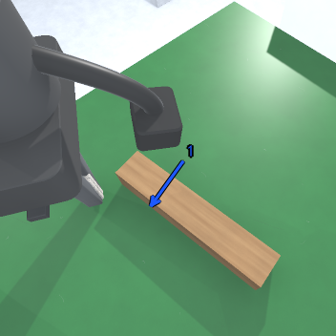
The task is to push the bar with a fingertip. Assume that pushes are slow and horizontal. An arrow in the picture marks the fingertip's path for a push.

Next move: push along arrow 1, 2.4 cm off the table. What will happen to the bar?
It slides, and turns counterclockwise by about 25° (seen from above).

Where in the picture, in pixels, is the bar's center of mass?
(192, 215)

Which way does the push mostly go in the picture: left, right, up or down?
down

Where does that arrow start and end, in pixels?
From (182, 161) to (151, 205)
